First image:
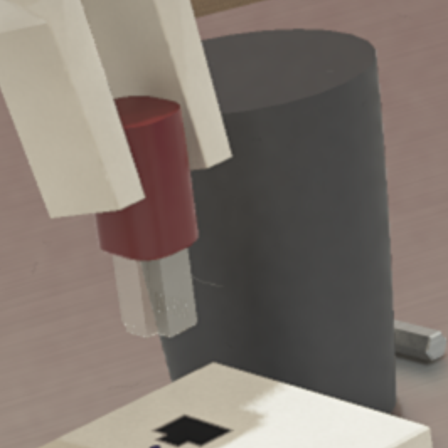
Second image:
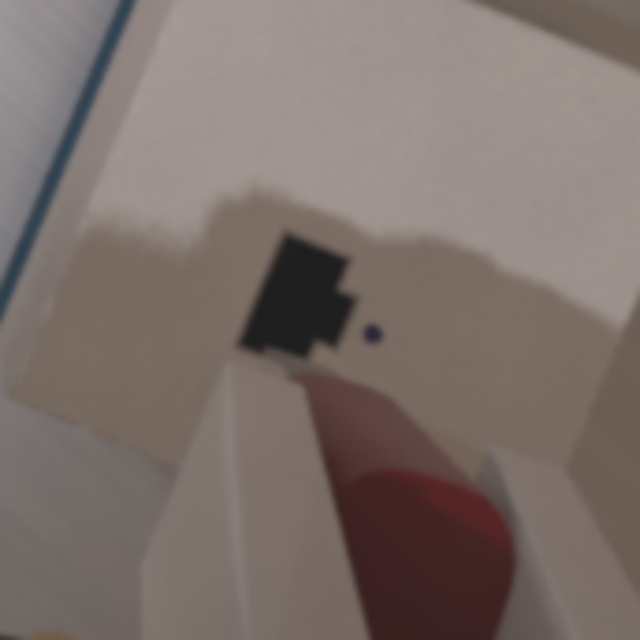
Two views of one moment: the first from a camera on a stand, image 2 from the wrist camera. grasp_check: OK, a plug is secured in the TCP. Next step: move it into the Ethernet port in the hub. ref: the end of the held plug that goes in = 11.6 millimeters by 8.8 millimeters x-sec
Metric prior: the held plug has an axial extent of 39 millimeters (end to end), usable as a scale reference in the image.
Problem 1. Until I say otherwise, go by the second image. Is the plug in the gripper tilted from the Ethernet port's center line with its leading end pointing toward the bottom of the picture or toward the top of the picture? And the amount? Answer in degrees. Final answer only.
Down, 2 deg

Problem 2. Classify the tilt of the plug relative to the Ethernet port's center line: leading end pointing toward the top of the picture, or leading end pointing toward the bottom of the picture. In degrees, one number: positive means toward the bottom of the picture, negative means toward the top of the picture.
2

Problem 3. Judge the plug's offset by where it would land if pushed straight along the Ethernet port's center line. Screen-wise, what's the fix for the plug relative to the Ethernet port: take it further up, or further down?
Take it further up on the screen.

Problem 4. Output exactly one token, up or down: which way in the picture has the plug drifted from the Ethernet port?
down

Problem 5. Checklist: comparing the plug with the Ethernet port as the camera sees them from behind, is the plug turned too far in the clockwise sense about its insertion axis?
No

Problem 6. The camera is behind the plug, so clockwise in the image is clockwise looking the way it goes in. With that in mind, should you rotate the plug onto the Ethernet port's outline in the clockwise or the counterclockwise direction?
Rotate it in the clockwise direction.

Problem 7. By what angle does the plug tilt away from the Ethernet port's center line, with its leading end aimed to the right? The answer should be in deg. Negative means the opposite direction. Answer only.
-1

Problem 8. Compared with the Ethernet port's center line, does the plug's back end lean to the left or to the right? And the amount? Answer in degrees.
Right, 1 deg
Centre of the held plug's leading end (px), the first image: (159, 324)
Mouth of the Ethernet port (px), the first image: (192, 430)
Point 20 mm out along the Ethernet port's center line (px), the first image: (174, 323)
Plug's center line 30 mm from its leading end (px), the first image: (137, 160)
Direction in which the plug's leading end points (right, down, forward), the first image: [0.13, 0.92, 0.36]
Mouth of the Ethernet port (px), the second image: (294, 302)
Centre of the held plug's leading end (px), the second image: (279, 420)
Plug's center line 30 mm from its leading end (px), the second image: (368, 543)
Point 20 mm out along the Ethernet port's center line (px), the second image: (342, 363)
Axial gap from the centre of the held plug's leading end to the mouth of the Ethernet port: 17.4 mm
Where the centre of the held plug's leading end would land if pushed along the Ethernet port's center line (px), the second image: (244, 361)
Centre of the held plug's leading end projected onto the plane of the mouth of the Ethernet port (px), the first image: (175, 416)

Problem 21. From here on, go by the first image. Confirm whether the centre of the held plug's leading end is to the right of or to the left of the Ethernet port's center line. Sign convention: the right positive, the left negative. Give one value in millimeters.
-2.6
